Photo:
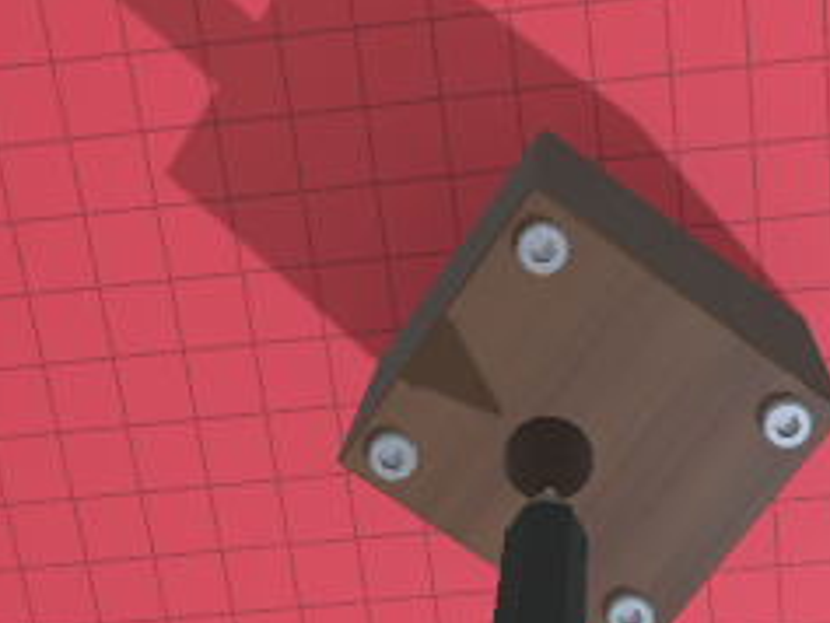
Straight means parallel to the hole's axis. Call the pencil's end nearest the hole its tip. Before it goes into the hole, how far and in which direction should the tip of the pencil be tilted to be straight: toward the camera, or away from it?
3° away from the camera
